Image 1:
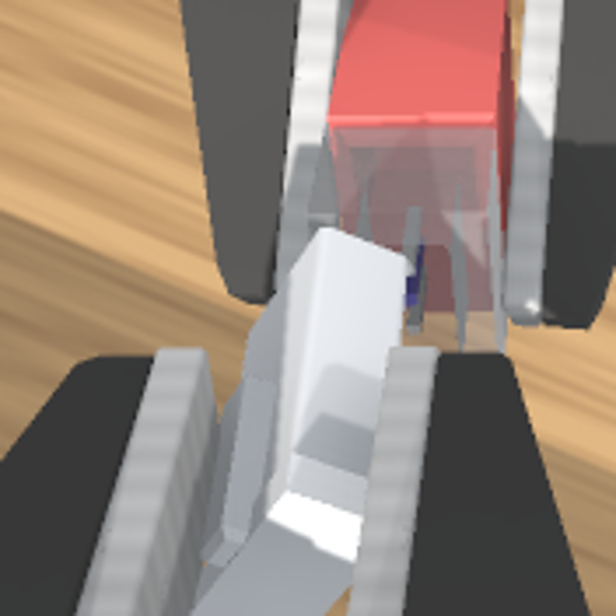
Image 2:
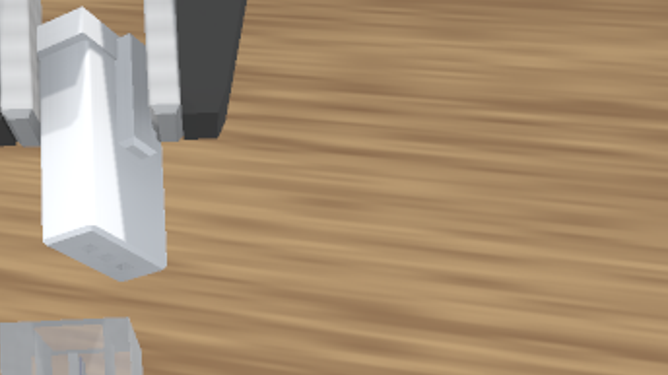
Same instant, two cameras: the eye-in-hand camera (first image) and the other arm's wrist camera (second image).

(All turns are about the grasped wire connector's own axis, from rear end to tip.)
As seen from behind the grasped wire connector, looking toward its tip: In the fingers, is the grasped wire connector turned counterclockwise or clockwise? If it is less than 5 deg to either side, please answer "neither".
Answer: Clockwise

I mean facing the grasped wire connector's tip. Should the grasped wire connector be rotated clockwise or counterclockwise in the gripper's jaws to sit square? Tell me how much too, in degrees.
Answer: Clockwise, 32 deg

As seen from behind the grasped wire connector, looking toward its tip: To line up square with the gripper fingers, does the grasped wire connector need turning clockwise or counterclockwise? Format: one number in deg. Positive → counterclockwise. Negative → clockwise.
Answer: 32
